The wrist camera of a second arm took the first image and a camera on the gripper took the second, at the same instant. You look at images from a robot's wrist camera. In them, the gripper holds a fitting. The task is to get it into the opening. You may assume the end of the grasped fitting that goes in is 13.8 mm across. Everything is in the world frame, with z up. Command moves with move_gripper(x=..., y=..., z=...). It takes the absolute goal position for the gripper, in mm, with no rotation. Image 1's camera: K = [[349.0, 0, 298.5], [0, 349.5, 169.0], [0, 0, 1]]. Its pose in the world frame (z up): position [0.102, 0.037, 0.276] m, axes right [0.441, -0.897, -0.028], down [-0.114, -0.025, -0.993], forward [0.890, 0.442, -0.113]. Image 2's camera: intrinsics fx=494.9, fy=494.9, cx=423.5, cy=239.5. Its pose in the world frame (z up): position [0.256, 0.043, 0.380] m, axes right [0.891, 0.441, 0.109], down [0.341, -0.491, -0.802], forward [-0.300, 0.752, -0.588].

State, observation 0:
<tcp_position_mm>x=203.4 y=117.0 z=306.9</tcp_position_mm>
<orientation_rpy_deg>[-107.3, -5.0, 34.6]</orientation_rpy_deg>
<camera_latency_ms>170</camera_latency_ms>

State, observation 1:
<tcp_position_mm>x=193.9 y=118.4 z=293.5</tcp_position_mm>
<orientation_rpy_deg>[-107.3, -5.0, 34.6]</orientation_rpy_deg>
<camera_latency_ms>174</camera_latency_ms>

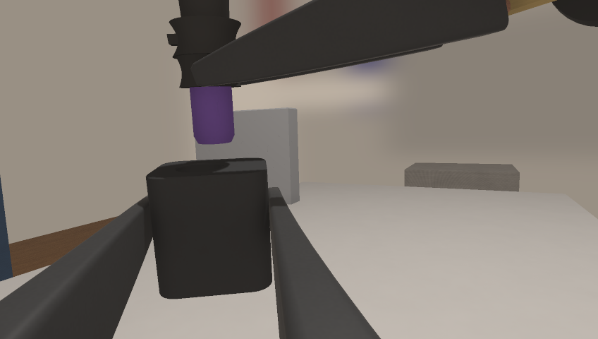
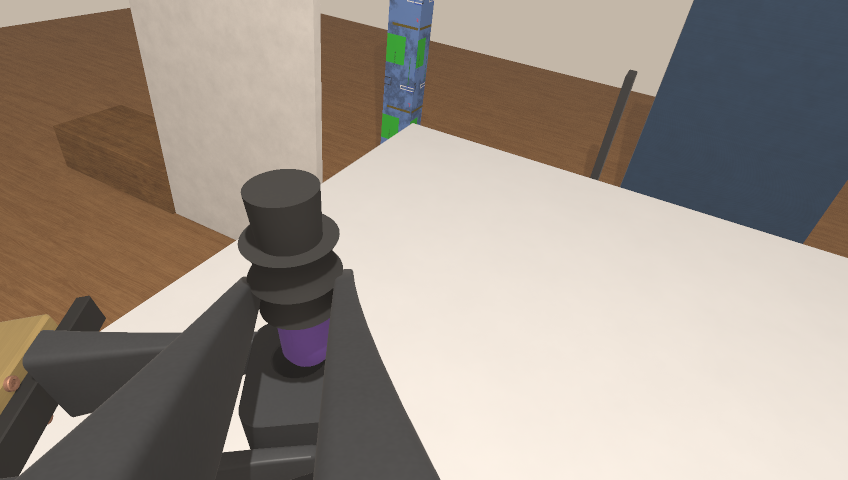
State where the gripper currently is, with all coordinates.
x=193.9 y=118.4 z=293.5
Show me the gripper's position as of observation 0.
x=203.4 y=117.0 z=306.9
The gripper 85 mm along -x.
move_gripper(x=108.9, y=118.4, z=293.5)
